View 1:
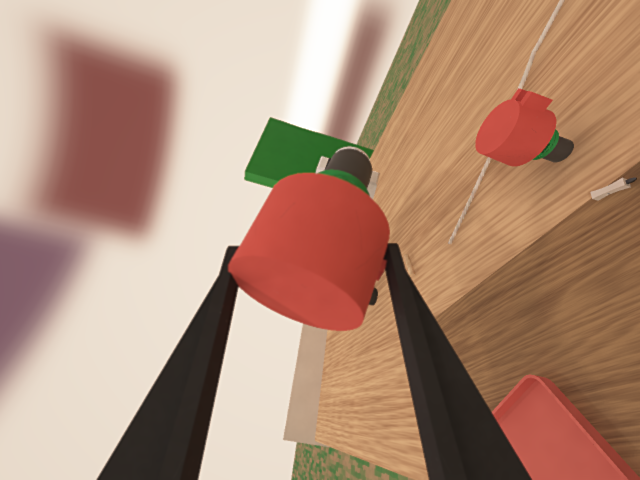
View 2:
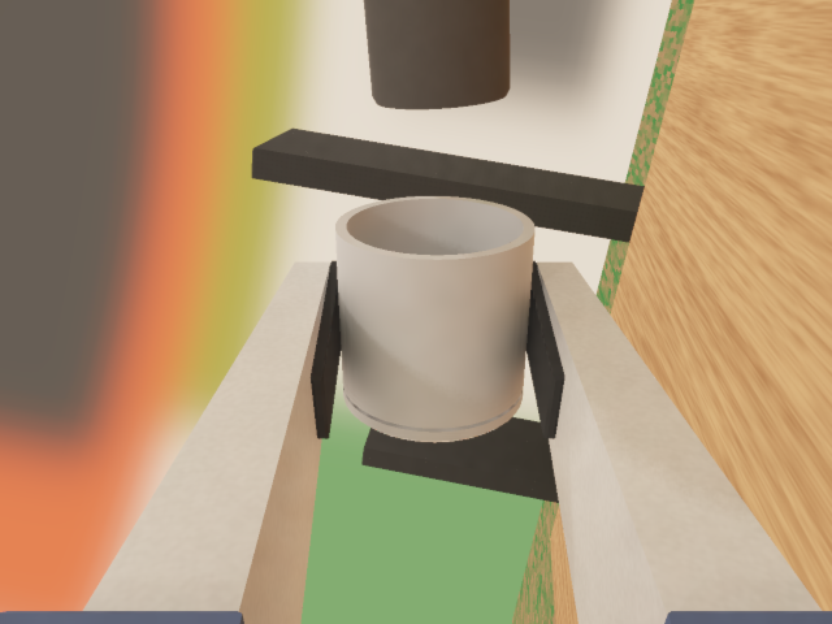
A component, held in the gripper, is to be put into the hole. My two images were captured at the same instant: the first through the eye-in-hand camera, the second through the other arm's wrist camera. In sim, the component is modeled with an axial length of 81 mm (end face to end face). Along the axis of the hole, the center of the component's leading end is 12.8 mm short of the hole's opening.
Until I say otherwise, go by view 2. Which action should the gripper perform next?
Tilt the component's back end 3.8 degrees right, pivoting on its leading end. Move the component 1 mm left and 30 mm to the near side. Then guide it straight in.
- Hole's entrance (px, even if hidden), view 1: (342, 189)
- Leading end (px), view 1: (351, 167)
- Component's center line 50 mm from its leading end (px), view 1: (321, 235)
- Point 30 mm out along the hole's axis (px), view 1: (332, 222)
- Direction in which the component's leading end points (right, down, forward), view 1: [0.33, -0.76, 0.55]
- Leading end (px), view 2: (441, 98)
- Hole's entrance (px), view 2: (434, 223)
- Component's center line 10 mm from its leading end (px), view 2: (438, 36)
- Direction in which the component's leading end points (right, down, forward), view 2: [0.07, 0.91, 0.42]
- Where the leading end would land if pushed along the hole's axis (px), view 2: (440, 171)
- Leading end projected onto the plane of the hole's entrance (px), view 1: (355, 153)
